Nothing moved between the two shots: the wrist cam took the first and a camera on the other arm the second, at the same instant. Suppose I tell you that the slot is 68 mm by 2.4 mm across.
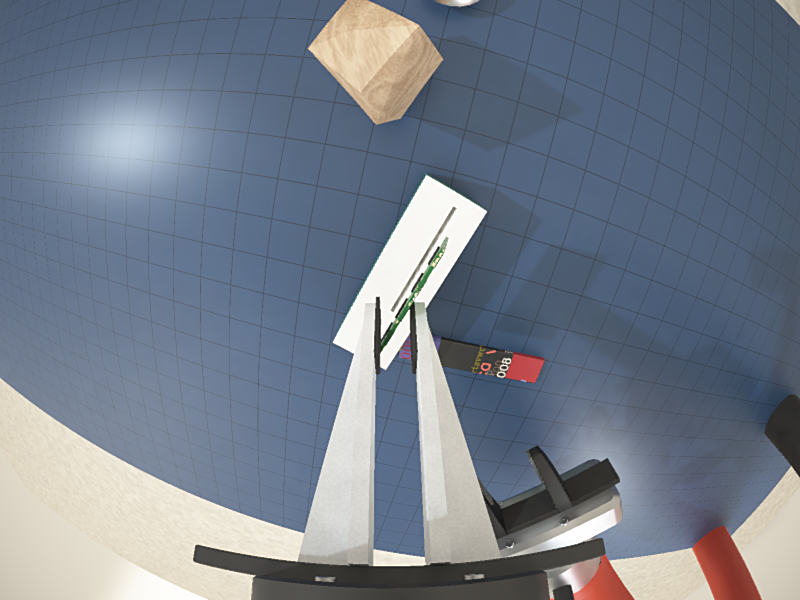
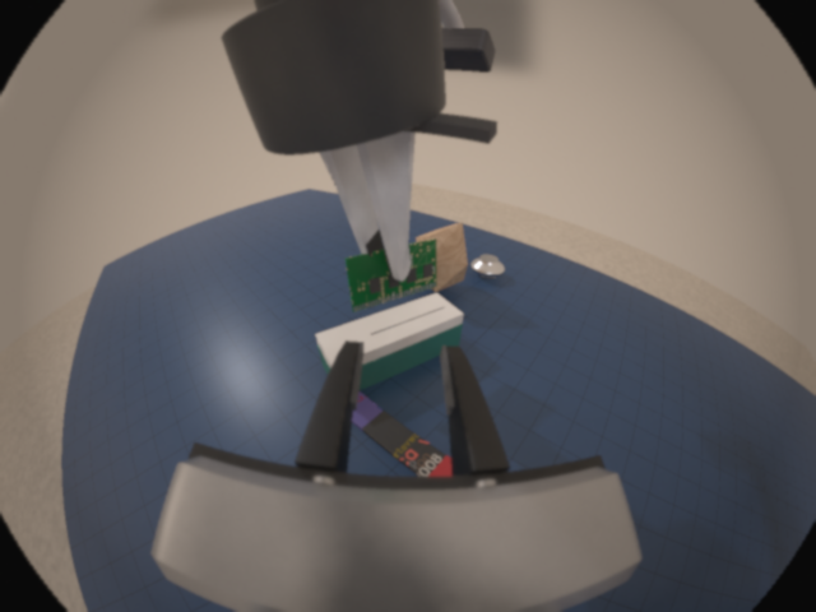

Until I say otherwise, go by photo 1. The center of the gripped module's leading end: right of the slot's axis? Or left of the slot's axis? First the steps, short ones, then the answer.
Leading end at (411, 295), slot at (422, 261)
Gap along the axis ≈ 24.3 mm
Pushed straight in, it lands at (412, 280)
Its miss has a component of 8.3 px left
Scale that way ≈ 1.85 px/mm
Offset = 8.3 / 1.85 = 4.5 mm
=> left

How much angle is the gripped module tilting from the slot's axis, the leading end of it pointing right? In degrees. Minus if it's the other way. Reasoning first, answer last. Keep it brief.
Leading end at (411, 295)
30 mm back along its center line: (400, 316)
If it were straight, that would be at (408, 321)
The difference has a component of 7.9 px left
At about 2.46 px/mm, that's 7.9 / 2.46 = 3.2 mm
Its back end leans asin(3.2 / 30) = 6° that way, so its leading end points right
=> 6

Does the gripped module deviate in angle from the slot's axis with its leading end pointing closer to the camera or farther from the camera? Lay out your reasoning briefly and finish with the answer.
Leading end at (411, 295)
30 mm back along its center line: (400, 316)
If it were straight, that would be at (408, 321)
The difference has a component of 4.6 px closer to the camera
At about 2.24 px/mm, that's 4.6 / 2.24 = 2.1 mm
Its back end leans asin(2.1 / 30) = 4° that way, so its leading end points farther from the camera
=> farther

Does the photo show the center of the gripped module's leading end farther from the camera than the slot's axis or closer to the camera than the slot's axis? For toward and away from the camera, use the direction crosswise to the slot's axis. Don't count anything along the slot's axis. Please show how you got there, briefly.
Photo 1: leading end at (411, 295), slot at (422, 261)
Photo 2: leading end at (397, 298), slot at (410, 319)
Let g be the gap along the axis, d the offset away from photo 1's camera, and s the offset to the right in photo 1
s ≈ -4.5 mm
In photo 1 it looks 16.8 mm out along the axis: 0.26 g + 0.96 d + 0.04 s = 16.8
In photo 2 it looks 14.9 mm out along the axis: 0.79 g - 0.52 d - 0.31 s = 14.9
Solving: g = 24.4 mm, d = 11.1 mm
=> farther

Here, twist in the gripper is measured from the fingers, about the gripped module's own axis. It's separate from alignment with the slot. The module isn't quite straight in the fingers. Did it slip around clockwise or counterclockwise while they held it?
It slipped around clockwise, 30 degrees.

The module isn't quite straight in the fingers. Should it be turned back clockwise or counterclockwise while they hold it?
It should be turned back counterclockwise, 30 degrees.
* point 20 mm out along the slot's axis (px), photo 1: (422, 272)
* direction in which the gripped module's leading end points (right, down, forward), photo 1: [0.17, -0.29, 0.94]
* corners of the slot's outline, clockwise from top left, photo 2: (370, 333), (443, 306), (445, 307), (372, 335)
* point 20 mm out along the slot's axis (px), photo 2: (410, 298)
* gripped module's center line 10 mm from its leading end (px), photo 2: (396, 285)
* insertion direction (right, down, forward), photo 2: [-0.01, 0.82, 0.57]
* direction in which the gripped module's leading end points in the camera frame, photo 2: [0.04, 0.88, 0.47]
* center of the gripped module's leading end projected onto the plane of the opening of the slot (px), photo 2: (397, 325)

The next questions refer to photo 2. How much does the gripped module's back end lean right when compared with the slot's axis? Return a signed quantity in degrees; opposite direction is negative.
-3

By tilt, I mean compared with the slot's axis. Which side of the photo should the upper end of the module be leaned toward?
The right.
